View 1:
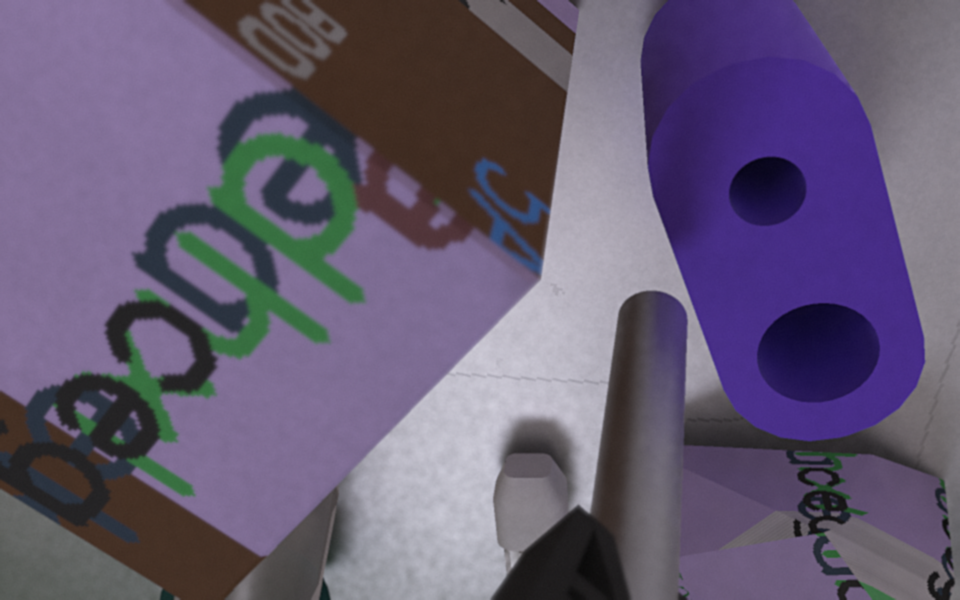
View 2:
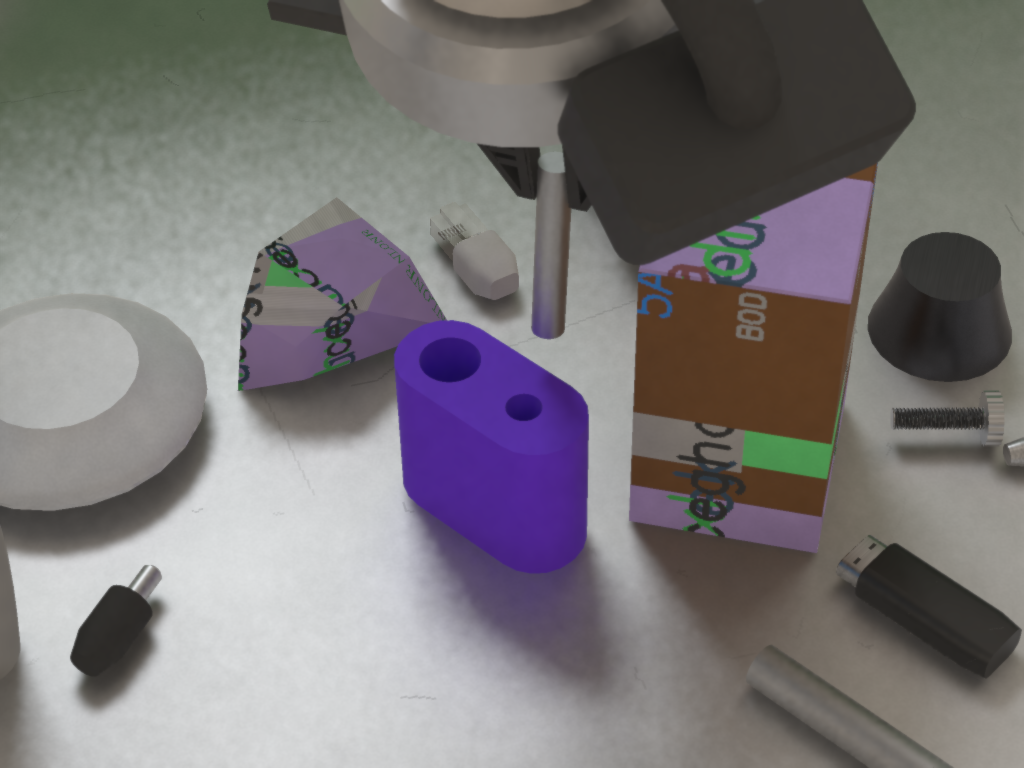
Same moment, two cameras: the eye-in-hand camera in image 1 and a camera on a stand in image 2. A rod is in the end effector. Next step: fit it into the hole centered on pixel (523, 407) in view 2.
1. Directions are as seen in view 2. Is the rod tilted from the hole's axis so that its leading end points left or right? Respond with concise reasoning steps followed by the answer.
Leading end at [548, 328]
30 mm back along its center line: [552, 229]
If it were straight, that would be at [547, 236]
The difference has a component of 5.0 px right
At about 4.34 px/mm, that's 5.0 / 4.34 = 1.2 mm
Its back end leans asin(1.2 / 30) = 2° that way, so its leading end points left
Final answer: left

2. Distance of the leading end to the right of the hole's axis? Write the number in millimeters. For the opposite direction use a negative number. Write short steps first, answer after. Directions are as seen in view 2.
Leading end at [548, 328], hole at [523, 407]
Gap along the axis ≈ 9.6 mm
Pushed straight in, it lands at [548, 355]
Its miss has a component of 24.7 px right
Scale that way ≈ 4.16 px/mm
Offset = 24.7 / 4.16 = 5.9 mm
Final answer: 5.9

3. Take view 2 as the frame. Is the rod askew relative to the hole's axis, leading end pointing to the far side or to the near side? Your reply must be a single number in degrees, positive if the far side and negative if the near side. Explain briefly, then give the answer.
Leading end at [548, 328]
30 mm back along its center line: [552, 229]
If it were straight, that would be at [547, 236]
The difference has a component of 7.8 px to the far side
At about 2.97 px/mm, that's 7.8 / 2.97 = 2.6 mm
Its back end leans asin(2.6 / 30) = 5° that way, so its leading end points to the near side
Final answer: -5

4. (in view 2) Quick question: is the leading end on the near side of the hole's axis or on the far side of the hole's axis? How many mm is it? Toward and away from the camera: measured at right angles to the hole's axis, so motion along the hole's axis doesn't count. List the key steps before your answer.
View 2: leading end at [548, 328], hole at [523, 407]
View 1: leading end at [652, 319], hole at [767, 191]
Let g be the gap along the axis, d the offset away from view 2's camera, and s the offset to the right in view 2
s ≈ 5.9 mm
In view 2 it looks 18.9 mm out along the axis: 0.68 g + 0.74 d - 0.01 s = 18.9
In view 1 it looks -16.7 mm across the axis (right is positive): -0.76 d - 0.65 s = -16.7
Solving: g = 9.5 mm, d = 16.9 mm
Final answer: far side, 16.9 mm
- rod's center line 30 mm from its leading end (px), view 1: [636, 500]
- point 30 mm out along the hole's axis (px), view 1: [810, 322]
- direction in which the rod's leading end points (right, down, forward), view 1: [0.19, -0.54, 0.82]
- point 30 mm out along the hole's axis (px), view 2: [522, 318]
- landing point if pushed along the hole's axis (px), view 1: [650, 280]

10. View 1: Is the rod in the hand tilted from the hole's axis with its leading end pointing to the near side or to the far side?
near side

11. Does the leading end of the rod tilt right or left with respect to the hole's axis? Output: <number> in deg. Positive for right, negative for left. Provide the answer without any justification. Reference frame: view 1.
5

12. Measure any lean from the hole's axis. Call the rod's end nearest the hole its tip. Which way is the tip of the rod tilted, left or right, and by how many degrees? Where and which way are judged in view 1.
Right, 5 degrees
